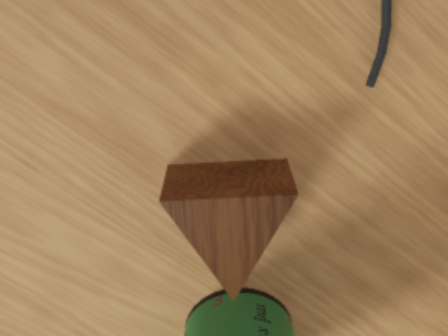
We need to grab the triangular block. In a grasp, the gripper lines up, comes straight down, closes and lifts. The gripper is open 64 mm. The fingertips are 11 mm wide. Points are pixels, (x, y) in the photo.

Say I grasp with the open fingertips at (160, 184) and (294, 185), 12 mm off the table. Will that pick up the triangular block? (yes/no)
yes
